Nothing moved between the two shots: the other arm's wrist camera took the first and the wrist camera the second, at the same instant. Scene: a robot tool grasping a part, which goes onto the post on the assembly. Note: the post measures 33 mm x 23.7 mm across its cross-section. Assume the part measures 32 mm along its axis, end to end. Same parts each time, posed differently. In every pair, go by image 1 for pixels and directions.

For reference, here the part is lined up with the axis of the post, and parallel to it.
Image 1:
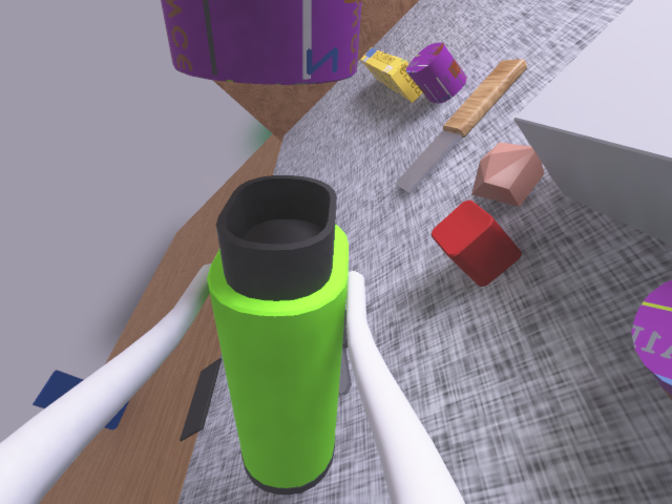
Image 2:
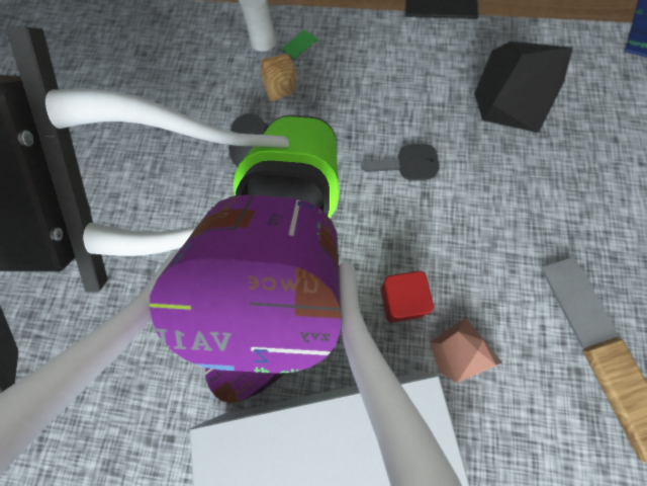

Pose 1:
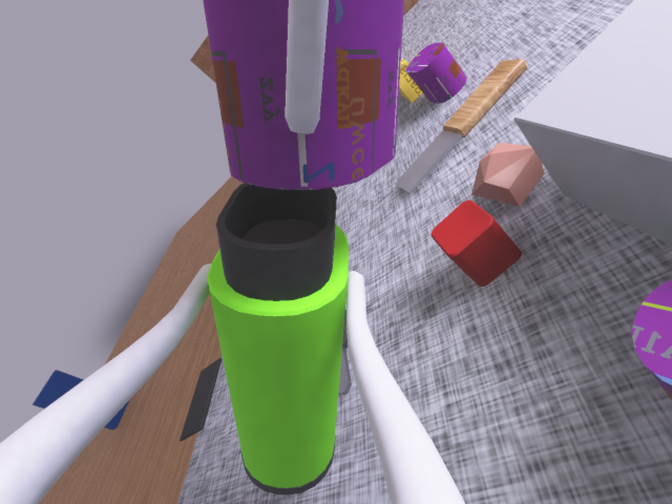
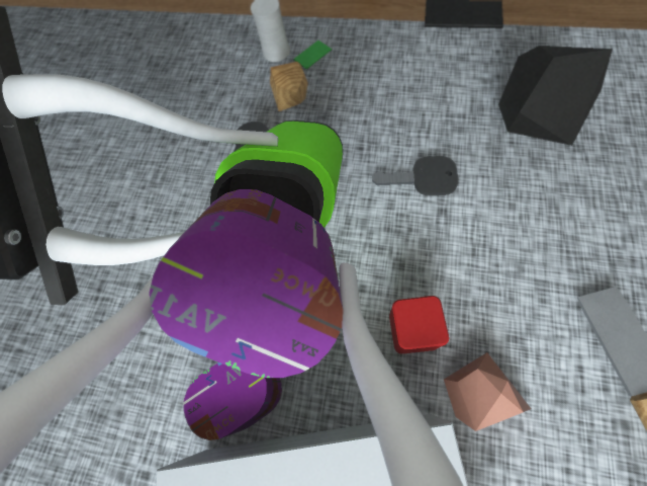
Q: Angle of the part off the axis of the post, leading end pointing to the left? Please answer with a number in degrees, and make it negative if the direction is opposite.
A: -3.0
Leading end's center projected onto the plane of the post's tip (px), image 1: (316, 202)

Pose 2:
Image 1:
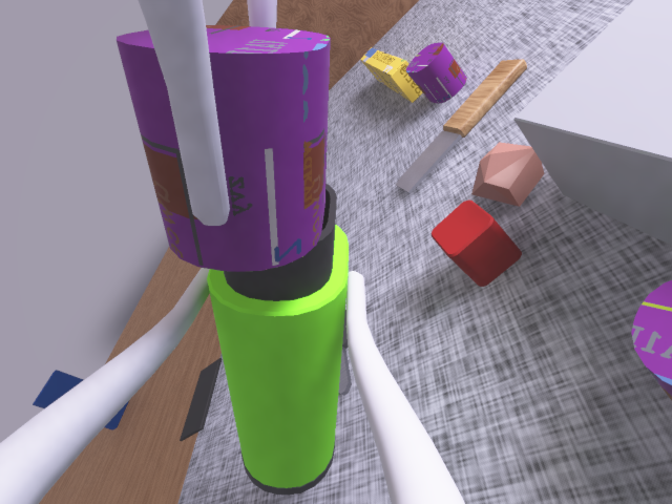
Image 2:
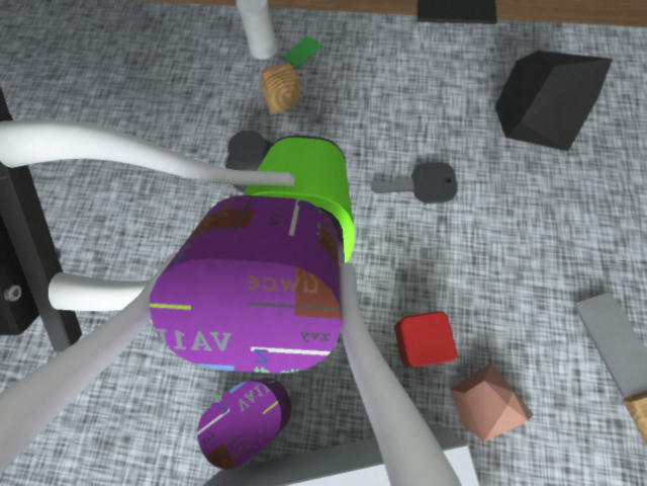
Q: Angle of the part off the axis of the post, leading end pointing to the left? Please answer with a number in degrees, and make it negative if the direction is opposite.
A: 0.0
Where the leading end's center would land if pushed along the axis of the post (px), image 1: (254, 215)
